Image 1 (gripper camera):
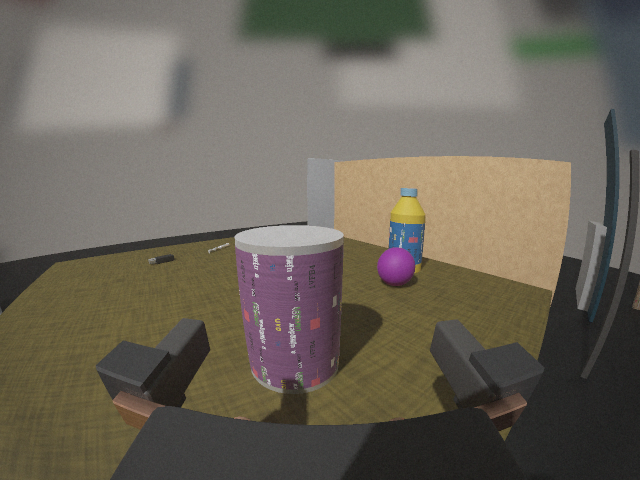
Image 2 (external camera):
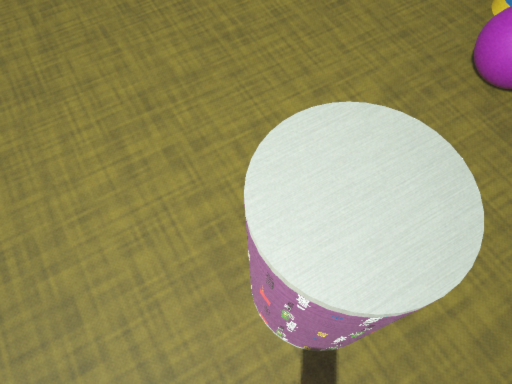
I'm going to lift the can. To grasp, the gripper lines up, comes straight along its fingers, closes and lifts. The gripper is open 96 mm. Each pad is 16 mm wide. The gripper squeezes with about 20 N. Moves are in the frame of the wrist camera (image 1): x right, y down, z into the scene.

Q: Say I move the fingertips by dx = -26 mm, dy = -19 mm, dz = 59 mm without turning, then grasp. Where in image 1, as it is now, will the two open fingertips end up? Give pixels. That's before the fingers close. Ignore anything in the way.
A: [208, 273] and [355, 276]

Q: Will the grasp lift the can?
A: No.
